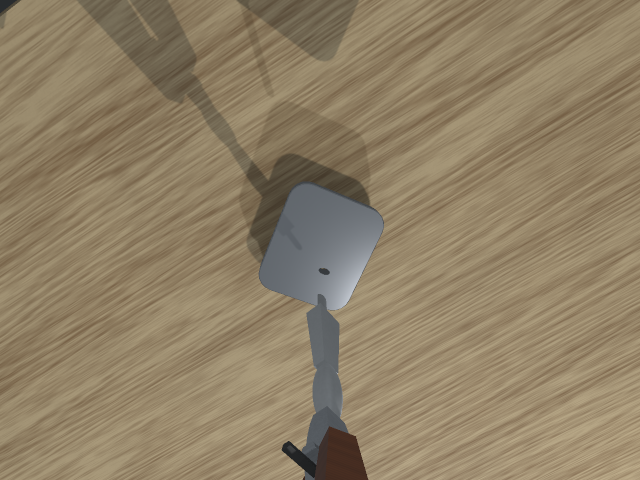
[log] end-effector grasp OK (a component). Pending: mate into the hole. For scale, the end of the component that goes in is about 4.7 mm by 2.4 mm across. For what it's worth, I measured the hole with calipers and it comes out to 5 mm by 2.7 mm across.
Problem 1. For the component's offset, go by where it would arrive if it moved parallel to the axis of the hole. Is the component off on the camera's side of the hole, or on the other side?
the other side
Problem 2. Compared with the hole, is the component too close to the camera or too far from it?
Too far
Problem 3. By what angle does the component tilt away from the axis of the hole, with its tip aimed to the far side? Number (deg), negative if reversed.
-1
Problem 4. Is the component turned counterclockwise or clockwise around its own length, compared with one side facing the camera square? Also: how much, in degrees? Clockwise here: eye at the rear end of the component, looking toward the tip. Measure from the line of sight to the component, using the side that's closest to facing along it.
36° counterclockwise
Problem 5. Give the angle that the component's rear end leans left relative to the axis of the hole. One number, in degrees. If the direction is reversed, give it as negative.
3
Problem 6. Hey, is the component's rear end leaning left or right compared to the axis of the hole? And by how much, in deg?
3° left
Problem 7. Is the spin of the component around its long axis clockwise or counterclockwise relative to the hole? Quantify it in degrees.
28° clockwise
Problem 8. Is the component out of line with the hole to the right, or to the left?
left
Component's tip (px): [321, 298]
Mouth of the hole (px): [324, 271]
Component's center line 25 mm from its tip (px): [323, 335]
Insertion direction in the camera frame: [-0.07, -0.30, 0.95]
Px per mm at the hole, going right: 2.2
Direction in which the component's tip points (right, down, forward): [-0.02, -0.33, 0.94]
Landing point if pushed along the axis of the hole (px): [318, 277]
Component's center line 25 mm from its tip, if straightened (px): [327, 333]
